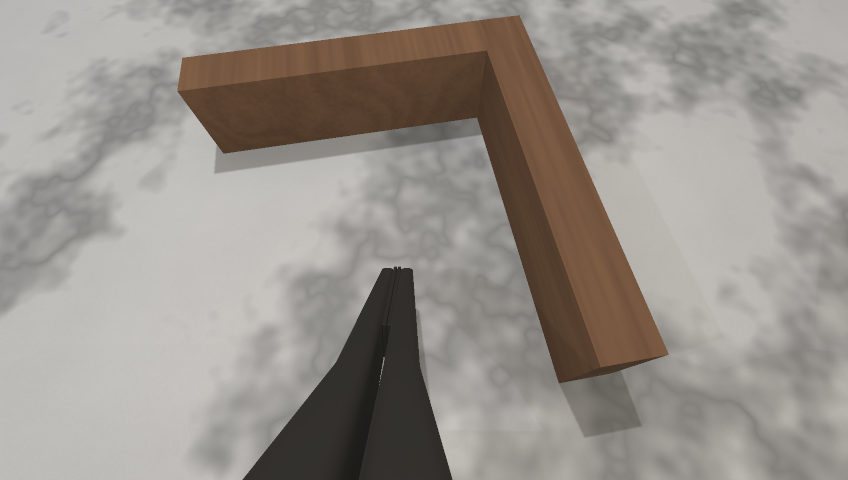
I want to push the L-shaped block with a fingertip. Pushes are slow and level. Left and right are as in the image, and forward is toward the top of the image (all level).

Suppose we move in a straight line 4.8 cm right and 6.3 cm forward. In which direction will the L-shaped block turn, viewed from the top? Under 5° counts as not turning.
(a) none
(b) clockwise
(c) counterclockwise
c

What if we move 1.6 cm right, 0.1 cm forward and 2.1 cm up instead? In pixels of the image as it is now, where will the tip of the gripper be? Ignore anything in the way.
[455, 248]

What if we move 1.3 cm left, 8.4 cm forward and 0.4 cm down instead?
[371, 89]

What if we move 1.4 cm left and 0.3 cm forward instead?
[352, 269]
